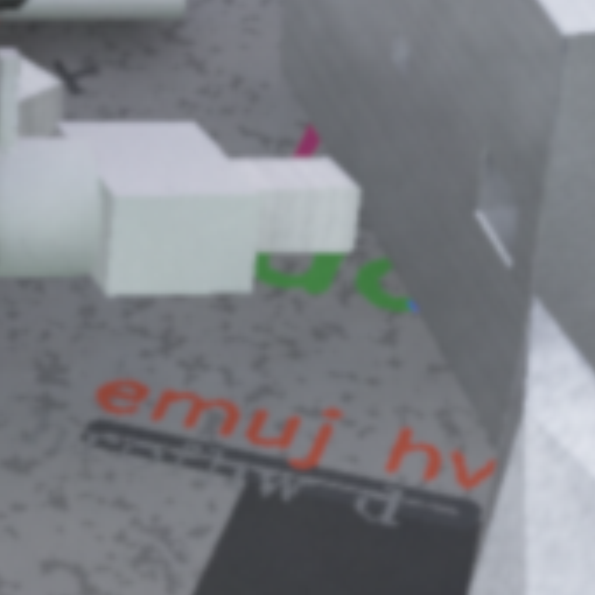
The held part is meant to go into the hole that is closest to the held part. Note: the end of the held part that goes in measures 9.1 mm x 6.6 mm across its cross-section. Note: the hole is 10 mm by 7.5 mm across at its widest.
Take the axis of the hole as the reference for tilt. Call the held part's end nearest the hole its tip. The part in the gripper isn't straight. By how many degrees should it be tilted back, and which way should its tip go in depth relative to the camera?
3°, tip toward the camera

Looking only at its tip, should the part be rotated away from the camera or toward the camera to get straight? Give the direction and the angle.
Toward the camera, 3°

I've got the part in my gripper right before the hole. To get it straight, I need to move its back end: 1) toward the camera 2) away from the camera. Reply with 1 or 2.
2

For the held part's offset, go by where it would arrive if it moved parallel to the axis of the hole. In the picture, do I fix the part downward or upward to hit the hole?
Fix it downward in the picture.

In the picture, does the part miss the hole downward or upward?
It misses upward in the picture.

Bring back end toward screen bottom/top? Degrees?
Toward screen bottom, 6°

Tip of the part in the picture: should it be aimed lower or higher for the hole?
higher

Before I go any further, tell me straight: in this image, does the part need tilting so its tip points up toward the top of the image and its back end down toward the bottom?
Yes

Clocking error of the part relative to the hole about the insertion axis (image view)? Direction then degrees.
CCW 13 deg

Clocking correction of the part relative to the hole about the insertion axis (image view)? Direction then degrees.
CW 13 deg

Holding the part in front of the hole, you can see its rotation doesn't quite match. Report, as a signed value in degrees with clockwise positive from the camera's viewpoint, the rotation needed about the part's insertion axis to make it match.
+13 degrees
